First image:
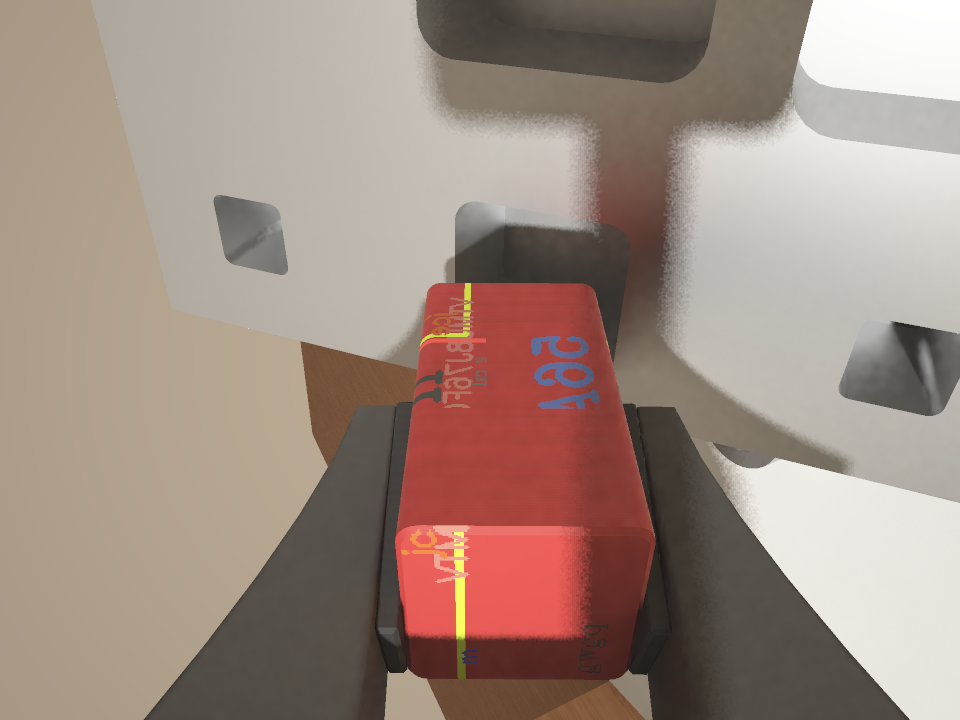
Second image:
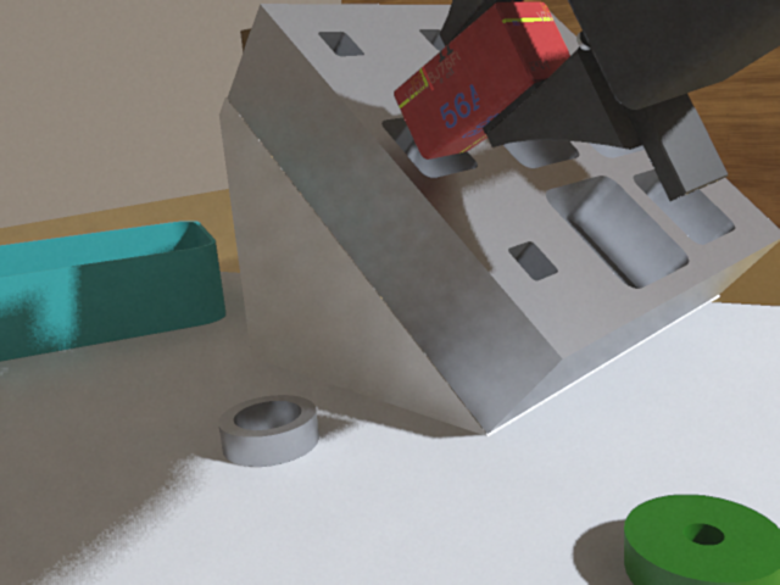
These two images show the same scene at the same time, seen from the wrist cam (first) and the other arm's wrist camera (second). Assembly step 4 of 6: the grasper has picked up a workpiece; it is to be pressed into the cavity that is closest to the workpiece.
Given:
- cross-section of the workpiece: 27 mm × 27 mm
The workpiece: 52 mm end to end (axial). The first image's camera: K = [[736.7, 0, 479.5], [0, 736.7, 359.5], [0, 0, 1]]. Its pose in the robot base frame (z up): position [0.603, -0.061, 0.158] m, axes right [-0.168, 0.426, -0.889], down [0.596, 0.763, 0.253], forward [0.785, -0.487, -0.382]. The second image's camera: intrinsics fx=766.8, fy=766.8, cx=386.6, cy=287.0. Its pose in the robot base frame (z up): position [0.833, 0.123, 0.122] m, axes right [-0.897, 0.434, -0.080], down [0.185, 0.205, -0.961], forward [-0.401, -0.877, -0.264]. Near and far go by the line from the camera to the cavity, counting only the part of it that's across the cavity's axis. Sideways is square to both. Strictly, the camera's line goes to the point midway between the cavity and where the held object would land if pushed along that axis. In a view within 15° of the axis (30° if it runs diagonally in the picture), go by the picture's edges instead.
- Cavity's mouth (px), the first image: (535, 293)
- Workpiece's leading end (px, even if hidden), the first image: (509, 351)
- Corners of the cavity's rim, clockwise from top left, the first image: (454, 197), (633, 228), (610, 382), (455, 346)
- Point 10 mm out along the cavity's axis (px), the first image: (517, 321)
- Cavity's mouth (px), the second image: (430, 144)
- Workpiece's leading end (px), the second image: (431, 121)
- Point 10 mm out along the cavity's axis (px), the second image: (443, 123)
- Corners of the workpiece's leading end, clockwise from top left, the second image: (392, 92), (440, 86), (469, 149), (422, 159)
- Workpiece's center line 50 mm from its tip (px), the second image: (535, 42)
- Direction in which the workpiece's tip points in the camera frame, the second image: [-0.59, 0.33, 0.73]
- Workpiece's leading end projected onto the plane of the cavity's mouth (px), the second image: (418, 144)
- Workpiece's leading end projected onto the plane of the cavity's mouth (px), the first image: (528, 319)
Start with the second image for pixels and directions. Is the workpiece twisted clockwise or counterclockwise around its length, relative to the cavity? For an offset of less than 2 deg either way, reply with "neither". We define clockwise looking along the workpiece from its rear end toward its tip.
neither
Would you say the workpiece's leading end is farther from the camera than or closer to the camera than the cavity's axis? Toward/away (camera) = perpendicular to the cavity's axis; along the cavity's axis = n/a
Closer
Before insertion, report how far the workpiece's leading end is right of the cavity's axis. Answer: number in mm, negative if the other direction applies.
-3.7
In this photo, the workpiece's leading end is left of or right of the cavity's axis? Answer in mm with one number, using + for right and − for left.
-3.7
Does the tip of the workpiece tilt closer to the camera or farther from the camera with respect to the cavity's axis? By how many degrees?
Farther, 11 deg
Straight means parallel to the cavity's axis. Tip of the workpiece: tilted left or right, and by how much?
Left by 18°
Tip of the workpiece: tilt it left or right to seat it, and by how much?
Right by 18°
